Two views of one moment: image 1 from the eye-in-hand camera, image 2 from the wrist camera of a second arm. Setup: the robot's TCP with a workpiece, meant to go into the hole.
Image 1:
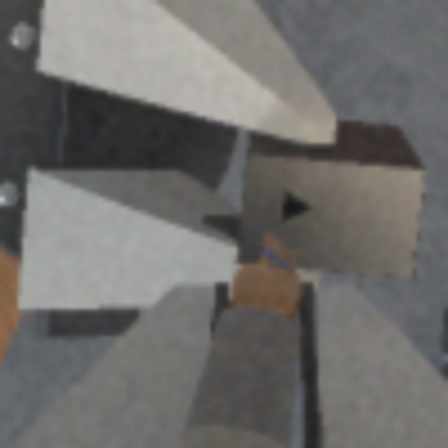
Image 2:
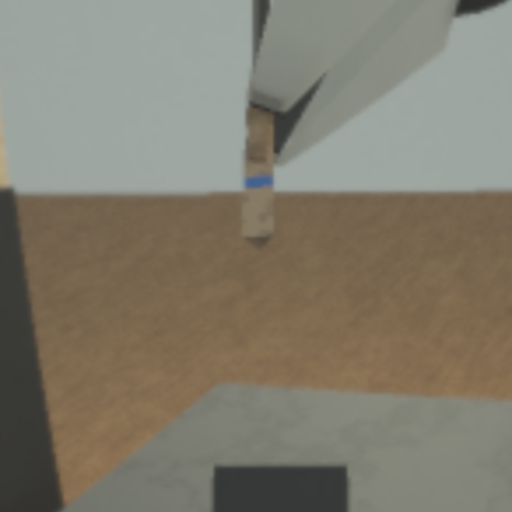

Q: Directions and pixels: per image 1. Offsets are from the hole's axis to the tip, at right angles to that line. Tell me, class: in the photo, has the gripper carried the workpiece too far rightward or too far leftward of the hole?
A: It has carried it too far leftward.

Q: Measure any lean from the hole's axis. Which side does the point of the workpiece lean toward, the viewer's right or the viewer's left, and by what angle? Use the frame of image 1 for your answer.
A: The viewer's right, 2°

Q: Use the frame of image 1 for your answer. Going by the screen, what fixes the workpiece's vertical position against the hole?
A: Bring it lower

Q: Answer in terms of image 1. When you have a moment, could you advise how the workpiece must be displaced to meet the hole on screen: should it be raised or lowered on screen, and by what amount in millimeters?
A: Lowered, 2.6 mm

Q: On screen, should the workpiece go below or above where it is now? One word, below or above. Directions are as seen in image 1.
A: below
